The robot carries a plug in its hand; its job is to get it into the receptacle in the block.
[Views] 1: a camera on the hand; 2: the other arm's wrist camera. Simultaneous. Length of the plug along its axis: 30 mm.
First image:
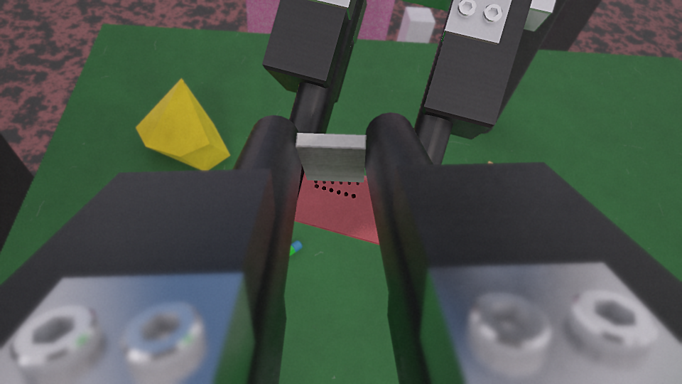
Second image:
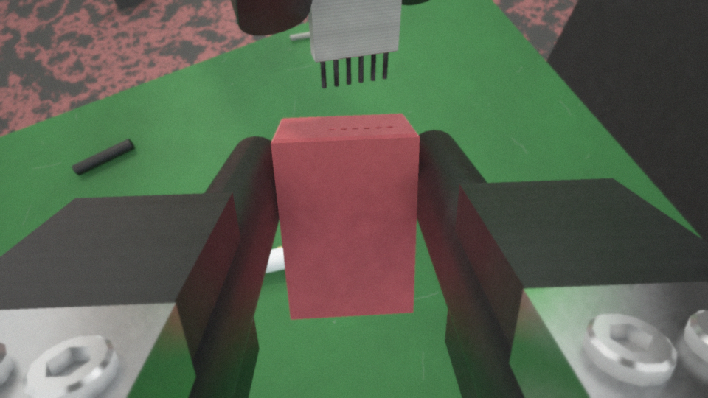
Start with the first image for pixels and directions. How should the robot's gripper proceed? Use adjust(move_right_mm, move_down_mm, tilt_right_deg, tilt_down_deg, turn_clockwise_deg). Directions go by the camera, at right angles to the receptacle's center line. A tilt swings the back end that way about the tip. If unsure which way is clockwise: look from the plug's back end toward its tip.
adjust(-2.1, 3.0, -5, 20, 13)

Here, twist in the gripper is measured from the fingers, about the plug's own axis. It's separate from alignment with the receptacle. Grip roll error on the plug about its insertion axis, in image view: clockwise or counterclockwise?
clockwise
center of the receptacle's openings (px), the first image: (334, 191)
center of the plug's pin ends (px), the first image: (336, 182)
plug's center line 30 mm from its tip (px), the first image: (330, 140)
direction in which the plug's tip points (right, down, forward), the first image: [0.04, 0.31, 0.95]
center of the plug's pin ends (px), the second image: (354, 82)
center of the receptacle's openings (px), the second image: (361, 128)
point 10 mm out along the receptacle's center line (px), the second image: (360, 81)
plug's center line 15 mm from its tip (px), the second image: (354, 5)
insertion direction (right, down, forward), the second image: [0.03, 0.91, 0.40]
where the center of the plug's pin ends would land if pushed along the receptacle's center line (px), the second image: (356, 132)
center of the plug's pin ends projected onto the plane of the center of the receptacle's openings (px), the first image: (341, 182)
